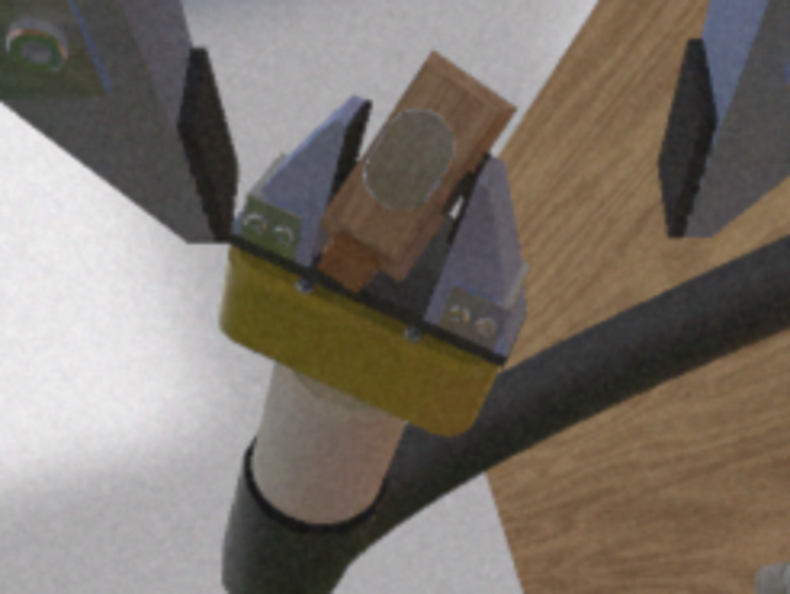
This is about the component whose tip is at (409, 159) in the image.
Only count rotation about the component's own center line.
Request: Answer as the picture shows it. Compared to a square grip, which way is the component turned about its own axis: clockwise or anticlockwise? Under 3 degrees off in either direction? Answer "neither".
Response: Clockwise

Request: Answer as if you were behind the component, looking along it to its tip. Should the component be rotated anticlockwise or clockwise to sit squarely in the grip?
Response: Clockwise

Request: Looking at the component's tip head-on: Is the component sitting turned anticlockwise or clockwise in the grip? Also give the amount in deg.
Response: Clockwise, 10 degrees

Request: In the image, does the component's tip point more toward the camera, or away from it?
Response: Toward
